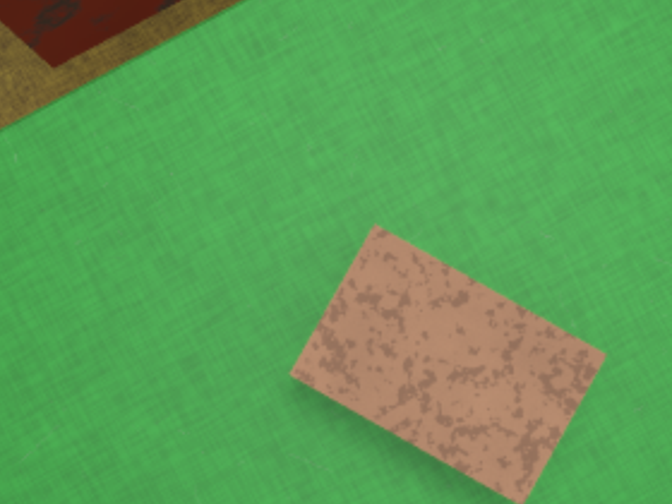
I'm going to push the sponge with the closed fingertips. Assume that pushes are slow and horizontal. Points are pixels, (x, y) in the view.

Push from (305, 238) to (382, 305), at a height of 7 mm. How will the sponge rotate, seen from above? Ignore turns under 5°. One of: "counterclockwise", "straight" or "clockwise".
straight
